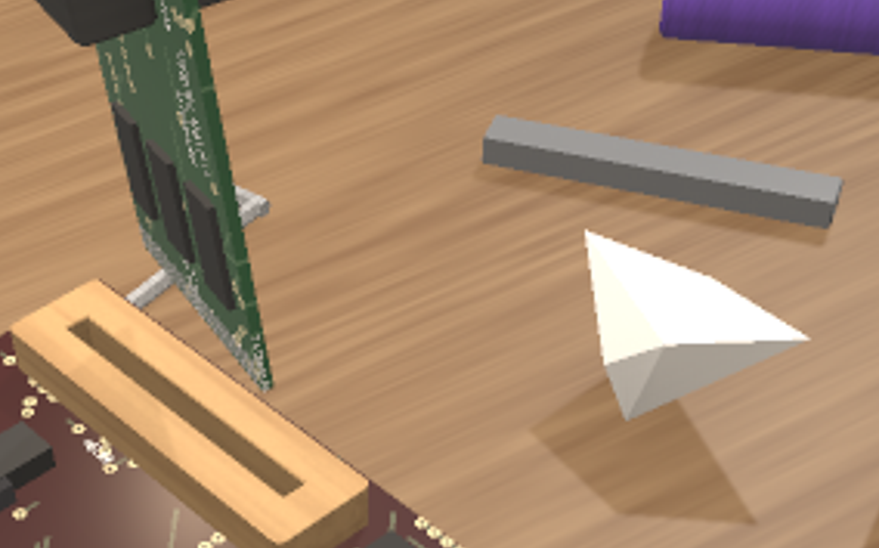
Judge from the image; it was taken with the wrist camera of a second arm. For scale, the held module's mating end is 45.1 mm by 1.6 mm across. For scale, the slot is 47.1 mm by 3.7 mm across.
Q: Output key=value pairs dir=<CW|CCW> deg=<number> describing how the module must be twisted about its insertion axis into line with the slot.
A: dir=CCW deg=18

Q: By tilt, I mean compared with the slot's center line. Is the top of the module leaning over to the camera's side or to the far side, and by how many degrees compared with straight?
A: To the far side, 9 degrees.

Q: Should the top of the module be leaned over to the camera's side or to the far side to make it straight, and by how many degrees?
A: To the camera's side, 9 degrees.

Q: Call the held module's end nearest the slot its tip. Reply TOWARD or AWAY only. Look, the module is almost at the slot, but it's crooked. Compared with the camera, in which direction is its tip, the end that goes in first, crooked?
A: TOWARD

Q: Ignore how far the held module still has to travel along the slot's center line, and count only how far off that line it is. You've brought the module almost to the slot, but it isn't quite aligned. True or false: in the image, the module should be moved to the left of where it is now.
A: True

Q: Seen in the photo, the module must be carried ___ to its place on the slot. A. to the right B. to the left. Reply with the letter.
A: B

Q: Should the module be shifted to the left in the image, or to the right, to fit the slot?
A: It should be shifted to the left.

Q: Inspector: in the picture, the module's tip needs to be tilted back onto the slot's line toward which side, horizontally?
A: Left

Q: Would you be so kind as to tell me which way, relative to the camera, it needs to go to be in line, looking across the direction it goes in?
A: Toward the camera
